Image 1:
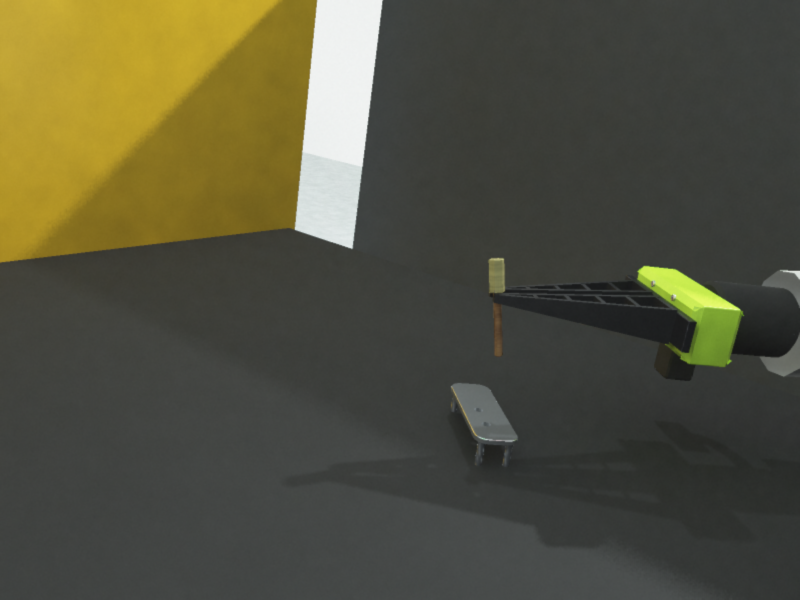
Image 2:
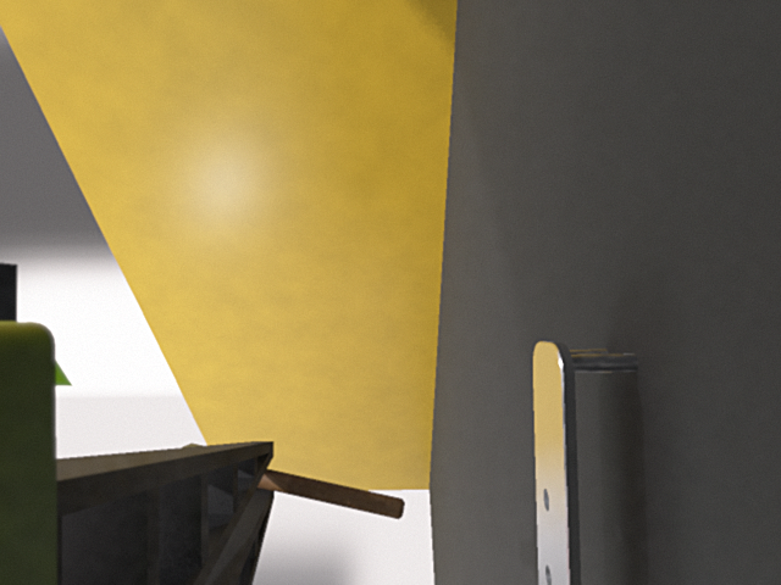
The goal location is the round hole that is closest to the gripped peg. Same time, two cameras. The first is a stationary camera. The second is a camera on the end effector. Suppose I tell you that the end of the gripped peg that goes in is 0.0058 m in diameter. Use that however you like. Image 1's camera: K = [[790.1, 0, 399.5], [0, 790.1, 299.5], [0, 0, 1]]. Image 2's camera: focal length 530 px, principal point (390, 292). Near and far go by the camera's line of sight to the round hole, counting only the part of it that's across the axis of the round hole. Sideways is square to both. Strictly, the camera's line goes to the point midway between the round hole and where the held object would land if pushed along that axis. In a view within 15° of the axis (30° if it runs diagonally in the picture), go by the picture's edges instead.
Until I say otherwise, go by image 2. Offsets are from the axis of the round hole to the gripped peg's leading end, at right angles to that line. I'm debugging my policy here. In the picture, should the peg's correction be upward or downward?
Upward

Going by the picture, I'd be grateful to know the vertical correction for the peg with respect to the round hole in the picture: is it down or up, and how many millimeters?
Up, 2.4 mm

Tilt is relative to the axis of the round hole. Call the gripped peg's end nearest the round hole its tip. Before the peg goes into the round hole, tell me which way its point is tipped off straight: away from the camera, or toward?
Toward

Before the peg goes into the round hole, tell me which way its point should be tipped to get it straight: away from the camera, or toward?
Away

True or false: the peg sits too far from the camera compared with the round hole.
False

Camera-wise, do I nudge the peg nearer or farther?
farther

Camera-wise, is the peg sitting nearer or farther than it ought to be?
nearer

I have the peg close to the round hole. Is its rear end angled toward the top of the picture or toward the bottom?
Top
